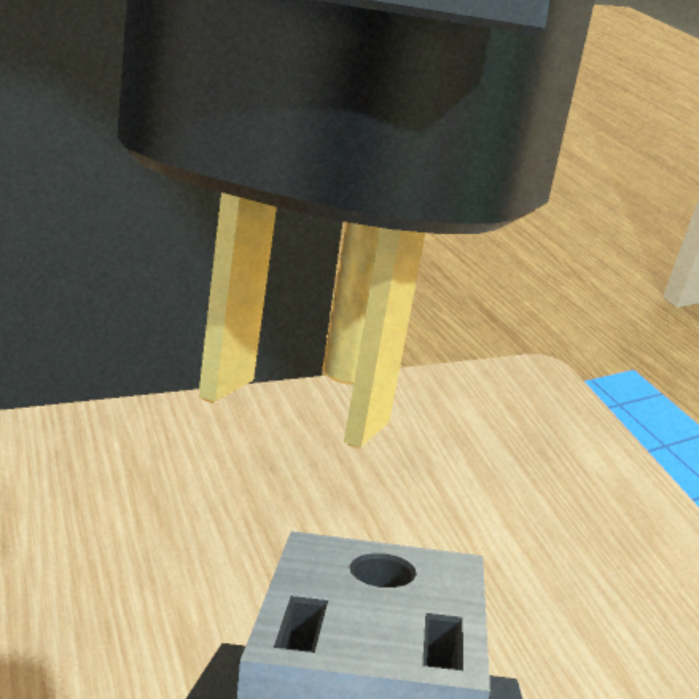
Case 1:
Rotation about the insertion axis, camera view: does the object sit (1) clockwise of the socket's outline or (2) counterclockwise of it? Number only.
1
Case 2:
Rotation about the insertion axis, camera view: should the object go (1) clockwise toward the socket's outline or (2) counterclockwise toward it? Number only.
2
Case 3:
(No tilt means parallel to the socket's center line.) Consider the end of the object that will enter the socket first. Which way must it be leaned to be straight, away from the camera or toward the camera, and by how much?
Toward the camera, 3°
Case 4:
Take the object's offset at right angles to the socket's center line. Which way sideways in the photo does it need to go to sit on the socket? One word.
right
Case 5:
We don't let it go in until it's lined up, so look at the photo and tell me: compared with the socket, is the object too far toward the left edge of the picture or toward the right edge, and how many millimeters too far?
Toward the left edge, 7 mm
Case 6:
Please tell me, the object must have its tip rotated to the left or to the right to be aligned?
To the right.
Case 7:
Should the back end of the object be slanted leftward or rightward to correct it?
It should be slanted leftward.
